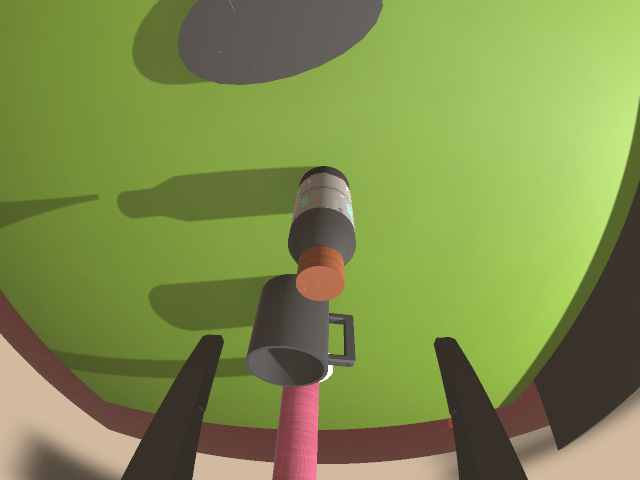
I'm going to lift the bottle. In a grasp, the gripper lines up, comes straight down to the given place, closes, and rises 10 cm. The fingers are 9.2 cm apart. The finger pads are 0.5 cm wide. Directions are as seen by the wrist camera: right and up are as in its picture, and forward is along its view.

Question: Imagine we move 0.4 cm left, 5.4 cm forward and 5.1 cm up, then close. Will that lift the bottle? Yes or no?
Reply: No

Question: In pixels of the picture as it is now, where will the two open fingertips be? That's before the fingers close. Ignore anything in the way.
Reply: (242, 226) and (398, 227)

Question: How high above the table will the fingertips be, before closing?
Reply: 9.9 cm

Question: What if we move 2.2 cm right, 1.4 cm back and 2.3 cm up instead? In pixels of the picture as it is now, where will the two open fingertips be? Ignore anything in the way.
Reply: (264, 295) and (498, 292)

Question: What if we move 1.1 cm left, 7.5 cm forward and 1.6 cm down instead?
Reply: (242, 326) and (377, 329)

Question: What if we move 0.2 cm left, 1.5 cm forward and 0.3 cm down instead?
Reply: (228, 334) and (418, 337)

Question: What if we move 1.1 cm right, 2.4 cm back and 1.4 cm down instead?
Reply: (236, 393) and (478, 388)
